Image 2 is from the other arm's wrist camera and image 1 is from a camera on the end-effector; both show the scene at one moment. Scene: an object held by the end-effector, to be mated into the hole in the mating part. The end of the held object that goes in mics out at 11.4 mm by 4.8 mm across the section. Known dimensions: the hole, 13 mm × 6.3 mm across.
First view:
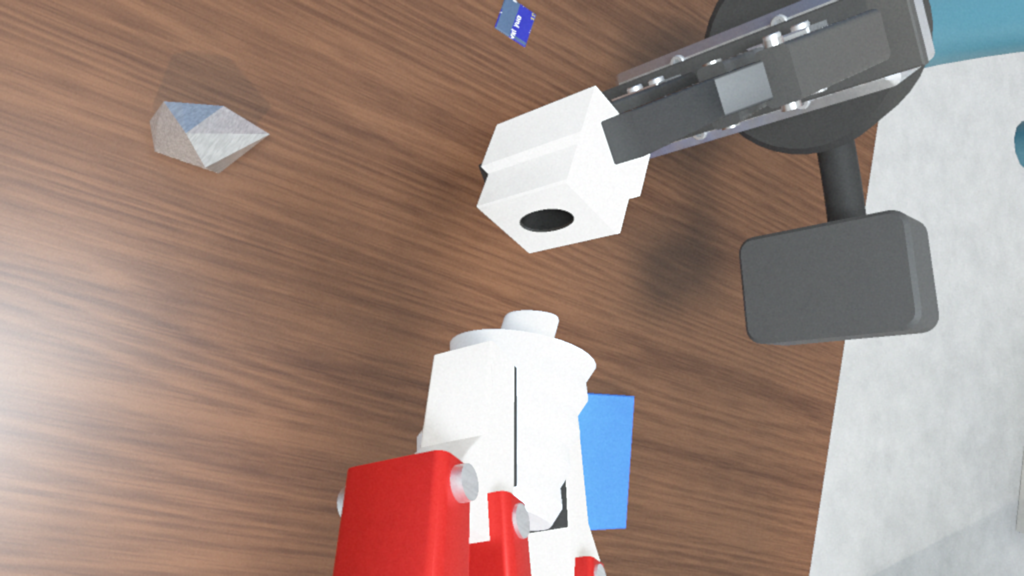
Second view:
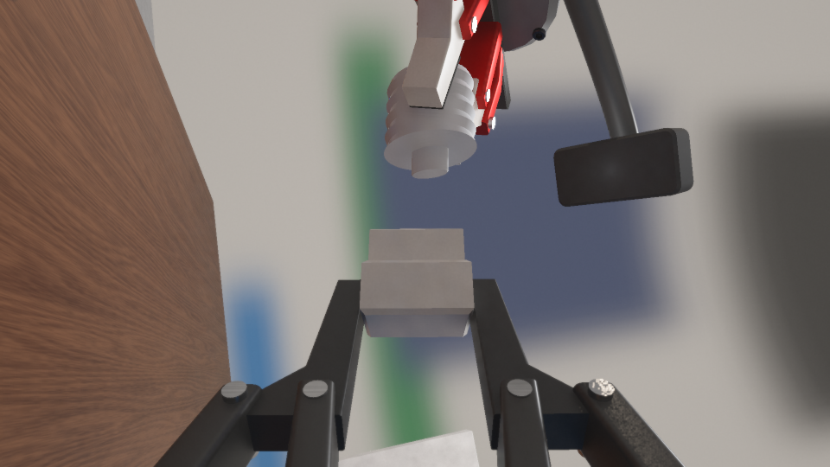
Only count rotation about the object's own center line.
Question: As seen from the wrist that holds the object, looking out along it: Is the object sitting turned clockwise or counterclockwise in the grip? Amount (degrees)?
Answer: 0°
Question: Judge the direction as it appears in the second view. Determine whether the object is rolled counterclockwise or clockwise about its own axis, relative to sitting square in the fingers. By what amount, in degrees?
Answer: 0°
